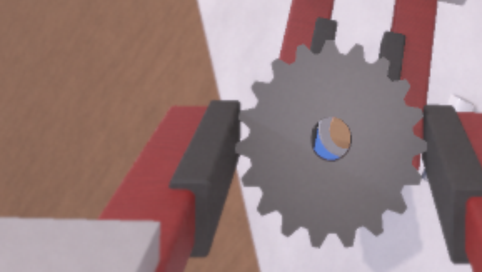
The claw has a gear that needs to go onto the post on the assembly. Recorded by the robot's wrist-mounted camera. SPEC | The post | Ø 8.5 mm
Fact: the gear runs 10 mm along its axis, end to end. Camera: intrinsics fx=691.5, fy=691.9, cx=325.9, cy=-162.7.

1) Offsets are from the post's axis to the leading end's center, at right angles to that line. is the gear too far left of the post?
yes
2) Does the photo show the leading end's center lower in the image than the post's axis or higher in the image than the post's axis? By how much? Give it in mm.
0.4 mm lower
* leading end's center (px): (331, 137)
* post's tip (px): (345, 131)
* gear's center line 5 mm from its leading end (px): (331, 138)
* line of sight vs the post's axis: 3 degrees
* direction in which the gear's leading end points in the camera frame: [0.00, 0.38, 0.92]
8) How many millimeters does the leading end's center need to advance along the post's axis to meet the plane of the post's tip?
Can't tell exactly when looking along the axis: roughly 9 to 30 mm. A side view would help.
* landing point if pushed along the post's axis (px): (331, 132)
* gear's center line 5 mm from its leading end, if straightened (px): (331, 139)
